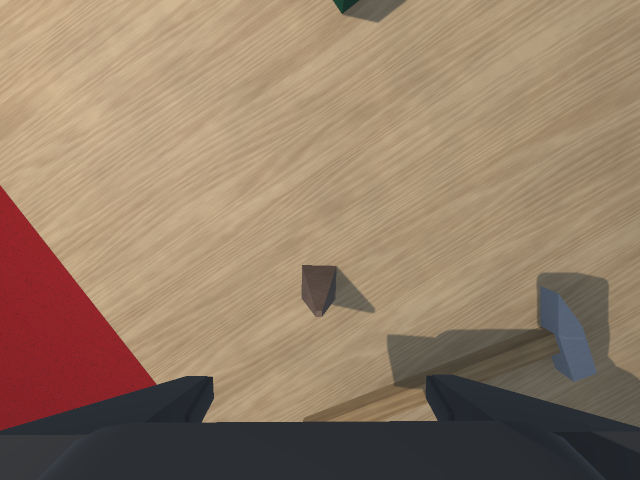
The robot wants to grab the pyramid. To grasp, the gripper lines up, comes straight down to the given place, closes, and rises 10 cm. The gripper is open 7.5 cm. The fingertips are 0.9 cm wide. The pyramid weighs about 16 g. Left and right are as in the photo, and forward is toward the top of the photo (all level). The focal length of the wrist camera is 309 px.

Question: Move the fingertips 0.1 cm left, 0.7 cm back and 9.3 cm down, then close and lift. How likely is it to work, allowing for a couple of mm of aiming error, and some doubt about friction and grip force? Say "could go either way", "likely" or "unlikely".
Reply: likely

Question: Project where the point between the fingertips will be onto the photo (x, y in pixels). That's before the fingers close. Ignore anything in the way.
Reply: (317, 310)

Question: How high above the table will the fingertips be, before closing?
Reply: 7.1 cm

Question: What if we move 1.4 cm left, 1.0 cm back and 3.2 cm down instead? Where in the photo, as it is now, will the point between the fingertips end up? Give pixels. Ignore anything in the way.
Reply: (289, 364)

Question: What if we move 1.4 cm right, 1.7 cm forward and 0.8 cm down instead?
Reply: (356, 331)

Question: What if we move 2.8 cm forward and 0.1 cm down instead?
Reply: (319, 309)

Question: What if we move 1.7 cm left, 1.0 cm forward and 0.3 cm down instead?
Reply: (272, 356)

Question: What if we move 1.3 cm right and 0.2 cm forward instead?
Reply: (355, 382)

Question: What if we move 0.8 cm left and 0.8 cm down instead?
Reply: (298, 374)

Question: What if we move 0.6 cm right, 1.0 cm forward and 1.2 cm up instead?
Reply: (340, 379)
